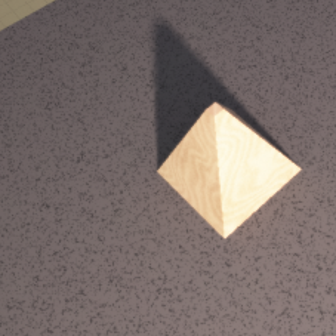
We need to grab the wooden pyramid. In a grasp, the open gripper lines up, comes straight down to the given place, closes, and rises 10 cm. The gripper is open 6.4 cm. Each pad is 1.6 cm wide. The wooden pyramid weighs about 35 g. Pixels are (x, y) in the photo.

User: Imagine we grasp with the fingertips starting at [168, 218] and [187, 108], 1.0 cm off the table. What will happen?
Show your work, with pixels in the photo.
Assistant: Way in: clear.
The fingers overlap it by 2.3 cm from their tips.
They meet a corner or a slope.
That's too steep for friction to hold.
Answer: It slips out of the fingers as they lift.
